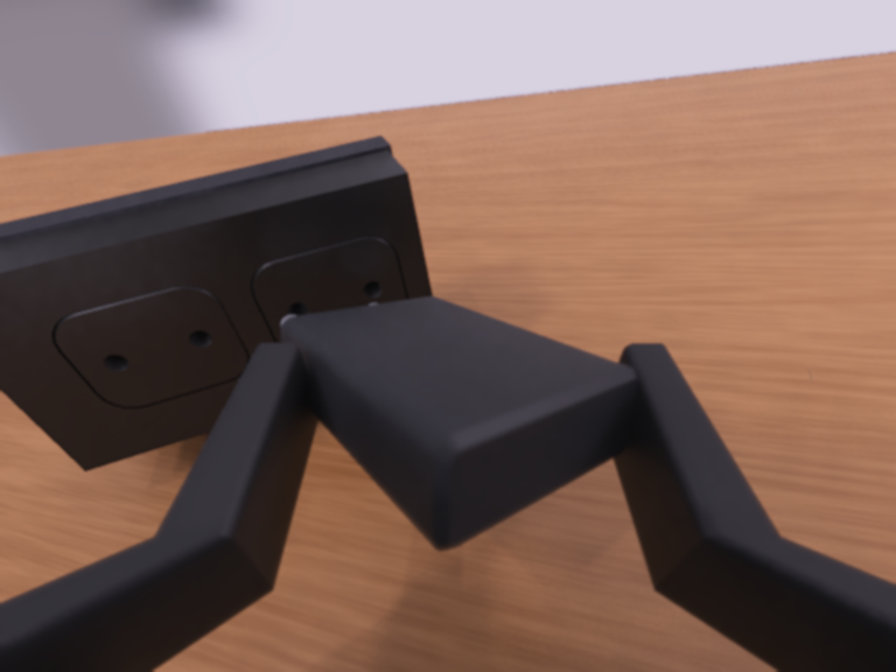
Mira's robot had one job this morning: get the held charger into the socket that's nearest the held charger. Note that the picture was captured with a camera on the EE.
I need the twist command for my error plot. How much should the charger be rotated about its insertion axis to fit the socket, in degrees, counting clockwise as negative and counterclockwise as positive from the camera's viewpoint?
17.6°
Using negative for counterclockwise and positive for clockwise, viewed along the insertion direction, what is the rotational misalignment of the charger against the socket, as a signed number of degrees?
+17.6°
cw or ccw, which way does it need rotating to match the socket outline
ccw
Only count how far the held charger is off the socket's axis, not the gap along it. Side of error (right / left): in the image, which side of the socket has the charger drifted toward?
Left
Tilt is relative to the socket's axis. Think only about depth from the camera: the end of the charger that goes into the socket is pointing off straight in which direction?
Away from the camera
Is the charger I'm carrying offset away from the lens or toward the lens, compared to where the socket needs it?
It's offset toward the lens.
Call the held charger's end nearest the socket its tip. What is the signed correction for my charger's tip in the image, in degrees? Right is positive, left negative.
20.5°
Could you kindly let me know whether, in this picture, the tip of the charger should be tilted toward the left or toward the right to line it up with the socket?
The tip should be tilted toward the right.
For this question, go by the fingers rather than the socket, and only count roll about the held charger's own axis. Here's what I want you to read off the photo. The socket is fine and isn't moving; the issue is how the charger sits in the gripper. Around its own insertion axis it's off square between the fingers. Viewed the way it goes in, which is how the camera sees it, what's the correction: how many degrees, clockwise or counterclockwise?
2.1 degrees counterclockwise
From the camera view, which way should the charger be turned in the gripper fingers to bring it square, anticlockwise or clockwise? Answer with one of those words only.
anticlockwise
